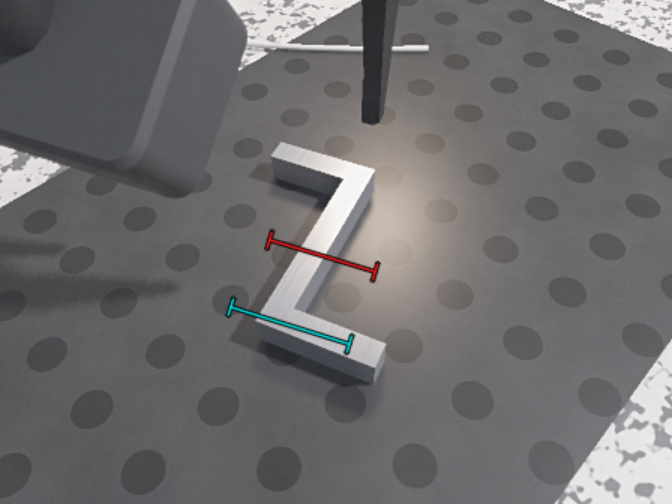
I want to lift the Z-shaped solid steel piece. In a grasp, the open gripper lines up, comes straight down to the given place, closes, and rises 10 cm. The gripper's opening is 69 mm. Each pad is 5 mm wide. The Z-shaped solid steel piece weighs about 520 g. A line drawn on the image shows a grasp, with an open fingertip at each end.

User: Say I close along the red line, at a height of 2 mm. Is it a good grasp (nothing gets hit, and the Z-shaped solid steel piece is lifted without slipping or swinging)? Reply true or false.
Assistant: true
